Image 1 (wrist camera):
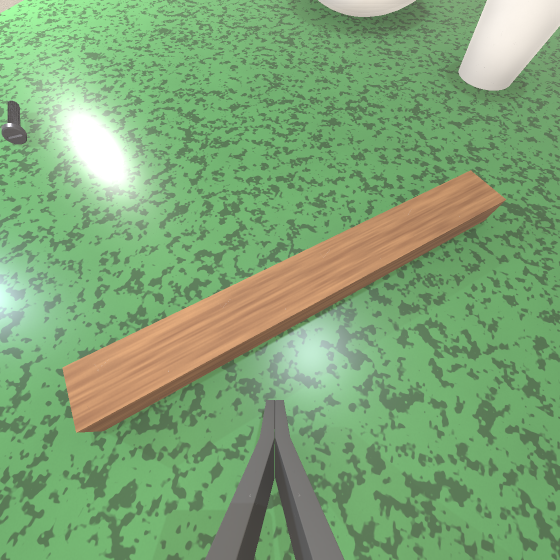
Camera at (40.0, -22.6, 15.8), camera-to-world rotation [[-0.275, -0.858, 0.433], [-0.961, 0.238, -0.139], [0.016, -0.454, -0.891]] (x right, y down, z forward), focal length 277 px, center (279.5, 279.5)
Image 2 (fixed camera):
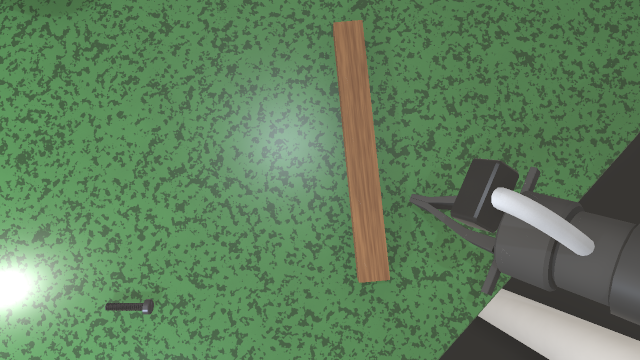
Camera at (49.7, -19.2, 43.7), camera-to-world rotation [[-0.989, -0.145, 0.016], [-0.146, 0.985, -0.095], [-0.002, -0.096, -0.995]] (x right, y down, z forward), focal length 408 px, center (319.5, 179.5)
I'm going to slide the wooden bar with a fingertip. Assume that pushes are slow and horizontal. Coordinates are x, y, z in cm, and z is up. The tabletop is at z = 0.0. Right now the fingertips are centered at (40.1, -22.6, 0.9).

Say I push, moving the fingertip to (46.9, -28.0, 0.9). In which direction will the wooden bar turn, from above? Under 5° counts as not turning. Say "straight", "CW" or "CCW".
straight
